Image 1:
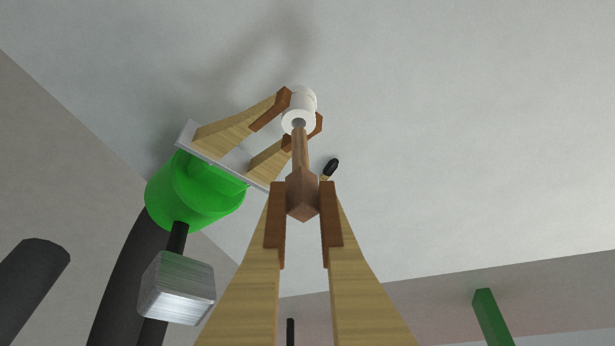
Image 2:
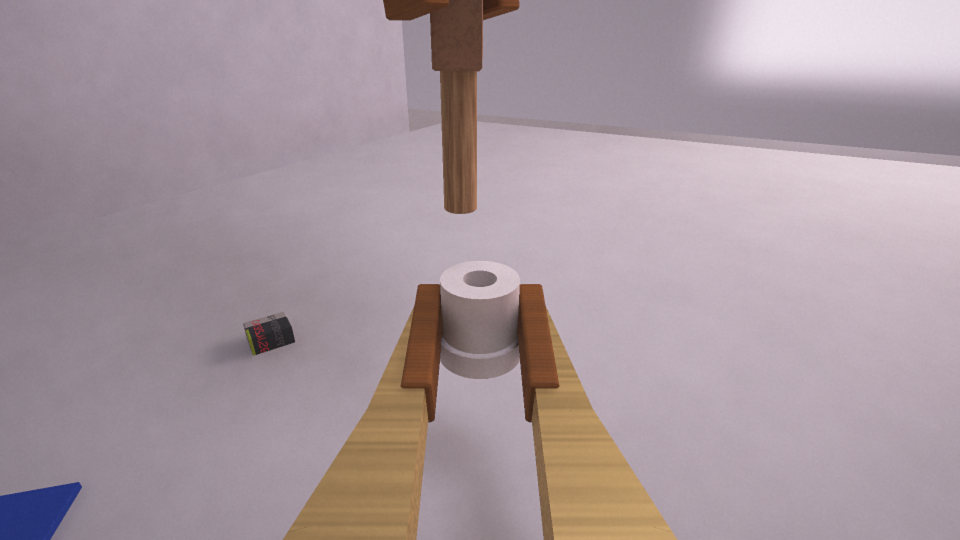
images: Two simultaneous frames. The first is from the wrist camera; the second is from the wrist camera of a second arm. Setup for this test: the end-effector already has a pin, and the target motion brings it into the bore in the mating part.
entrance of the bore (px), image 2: (480, 278)

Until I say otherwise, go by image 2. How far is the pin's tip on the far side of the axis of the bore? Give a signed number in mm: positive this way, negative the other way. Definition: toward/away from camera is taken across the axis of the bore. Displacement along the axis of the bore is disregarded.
5.4

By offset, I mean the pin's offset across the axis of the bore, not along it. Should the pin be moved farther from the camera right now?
No
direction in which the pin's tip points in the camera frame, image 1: [-0.06, -0.72, 0.69]
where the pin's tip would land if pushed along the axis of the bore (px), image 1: (298, 113)
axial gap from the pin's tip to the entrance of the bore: 17.2 mm
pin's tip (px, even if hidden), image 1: (298, 132)

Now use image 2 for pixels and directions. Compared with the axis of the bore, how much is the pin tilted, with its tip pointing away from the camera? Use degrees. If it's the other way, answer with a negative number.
-2

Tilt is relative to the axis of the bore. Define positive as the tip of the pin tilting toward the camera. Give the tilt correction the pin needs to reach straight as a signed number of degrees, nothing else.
-2
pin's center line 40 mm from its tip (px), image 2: (457, 33)
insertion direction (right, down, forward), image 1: [-0.03, -0.74, 0.68]
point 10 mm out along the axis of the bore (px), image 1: (298, 134)
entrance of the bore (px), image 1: (298, 123)
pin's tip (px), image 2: (460, 209)
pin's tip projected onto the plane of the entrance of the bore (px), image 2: (461, 269)

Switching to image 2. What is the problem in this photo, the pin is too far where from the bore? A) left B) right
A

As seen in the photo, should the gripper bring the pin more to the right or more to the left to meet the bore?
It should bring it more to the right.
